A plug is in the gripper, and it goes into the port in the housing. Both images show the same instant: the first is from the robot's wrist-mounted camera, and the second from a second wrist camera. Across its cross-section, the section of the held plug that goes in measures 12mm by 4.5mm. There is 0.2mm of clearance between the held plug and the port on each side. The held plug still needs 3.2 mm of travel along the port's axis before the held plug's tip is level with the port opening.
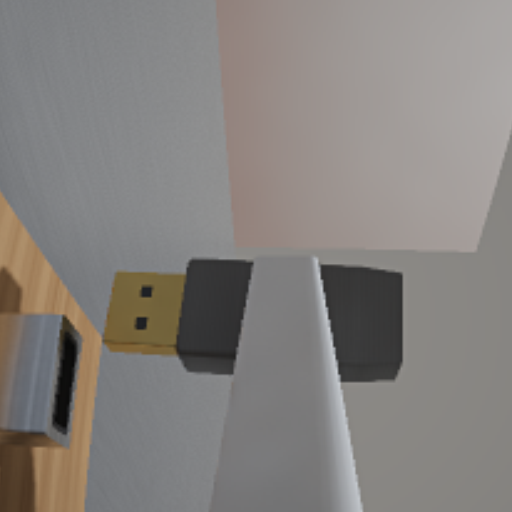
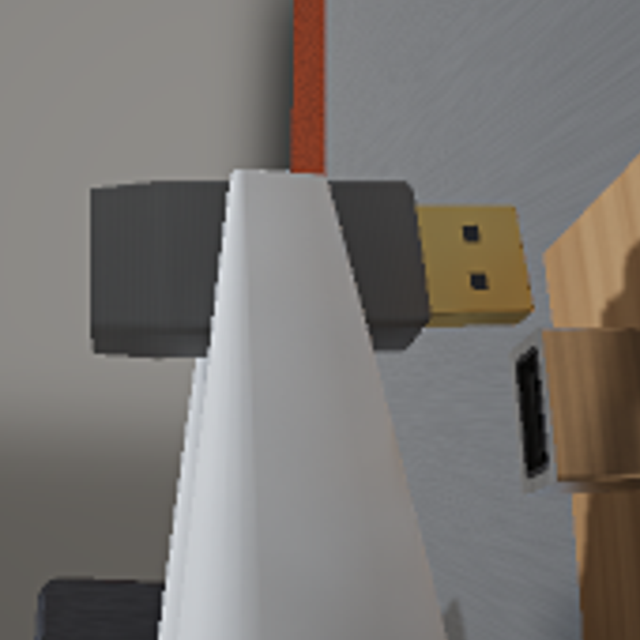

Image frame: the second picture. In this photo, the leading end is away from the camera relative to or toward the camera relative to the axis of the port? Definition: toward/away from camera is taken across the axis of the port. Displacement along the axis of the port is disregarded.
toward
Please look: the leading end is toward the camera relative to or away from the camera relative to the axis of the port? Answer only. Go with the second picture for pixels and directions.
toward
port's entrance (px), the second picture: [532, 413]
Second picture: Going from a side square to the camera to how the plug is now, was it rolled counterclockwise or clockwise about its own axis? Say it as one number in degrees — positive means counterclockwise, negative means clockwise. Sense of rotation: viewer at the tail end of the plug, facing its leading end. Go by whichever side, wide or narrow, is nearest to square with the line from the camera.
22.6
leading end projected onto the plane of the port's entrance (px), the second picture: [545, 265]
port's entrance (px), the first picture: [65, 382]
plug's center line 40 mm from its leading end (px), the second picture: [133, 271]
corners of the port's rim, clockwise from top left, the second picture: [518, 365], [534, 352], [546, 463], [528, 472]
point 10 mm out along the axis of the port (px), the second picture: [446, 413]
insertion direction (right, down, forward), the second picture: [0.99, 0.04, 0.14]
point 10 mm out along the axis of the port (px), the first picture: [133, 385]
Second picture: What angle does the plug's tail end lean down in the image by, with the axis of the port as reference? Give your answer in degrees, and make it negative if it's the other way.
3.2
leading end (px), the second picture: [518, 264]
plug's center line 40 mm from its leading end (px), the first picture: [370, 325]
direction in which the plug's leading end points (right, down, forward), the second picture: [0.99, -0.02, 0.14]
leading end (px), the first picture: [112, 311]
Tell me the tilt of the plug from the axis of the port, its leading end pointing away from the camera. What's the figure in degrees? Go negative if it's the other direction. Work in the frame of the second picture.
0.0
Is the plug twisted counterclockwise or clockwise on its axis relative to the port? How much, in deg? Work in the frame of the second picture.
0.0°
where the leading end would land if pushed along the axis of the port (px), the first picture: [93, 310]
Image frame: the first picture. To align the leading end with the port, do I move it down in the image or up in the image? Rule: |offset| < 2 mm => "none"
down
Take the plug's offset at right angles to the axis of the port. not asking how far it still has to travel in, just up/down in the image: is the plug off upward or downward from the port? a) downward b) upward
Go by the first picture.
b
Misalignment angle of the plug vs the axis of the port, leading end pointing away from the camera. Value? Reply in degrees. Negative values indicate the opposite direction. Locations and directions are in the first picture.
2.1
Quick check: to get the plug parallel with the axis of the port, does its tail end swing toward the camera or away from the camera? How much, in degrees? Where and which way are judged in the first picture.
away, 2.1°
